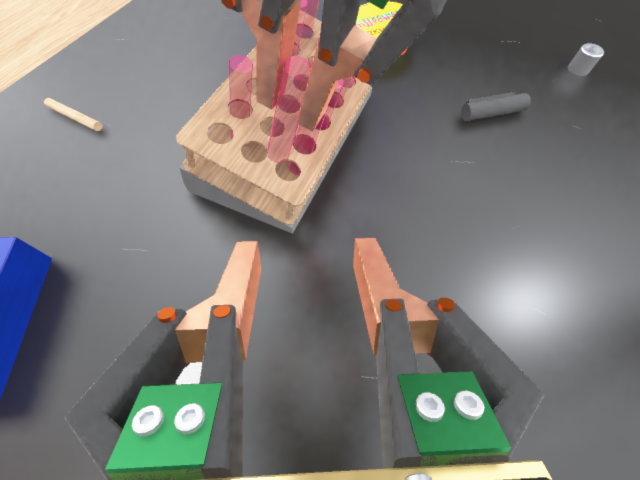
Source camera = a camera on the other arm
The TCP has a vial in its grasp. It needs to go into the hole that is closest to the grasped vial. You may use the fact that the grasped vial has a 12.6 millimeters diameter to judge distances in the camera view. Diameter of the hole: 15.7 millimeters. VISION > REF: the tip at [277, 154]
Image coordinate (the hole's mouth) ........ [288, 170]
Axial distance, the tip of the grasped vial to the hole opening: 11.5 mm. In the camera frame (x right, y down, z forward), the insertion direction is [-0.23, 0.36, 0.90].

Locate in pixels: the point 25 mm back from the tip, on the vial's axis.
[284, 126]

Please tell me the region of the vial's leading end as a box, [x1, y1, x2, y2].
[267, 146, 287, 163]

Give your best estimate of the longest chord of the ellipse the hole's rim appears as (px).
26

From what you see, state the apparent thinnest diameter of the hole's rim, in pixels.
22

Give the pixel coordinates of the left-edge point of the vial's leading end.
[268, 151]

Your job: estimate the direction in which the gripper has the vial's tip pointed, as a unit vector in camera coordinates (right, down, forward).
[-0.26, 0.33, 0.91]

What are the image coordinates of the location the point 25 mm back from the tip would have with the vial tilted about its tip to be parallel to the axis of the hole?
[283, 125]

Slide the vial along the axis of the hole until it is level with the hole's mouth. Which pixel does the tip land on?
[275, 165]

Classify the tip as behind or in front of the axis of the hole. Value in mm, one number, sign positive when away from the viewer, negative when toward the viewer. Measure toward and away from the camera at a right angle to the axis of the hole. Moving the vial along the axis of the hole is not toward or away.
+0.6
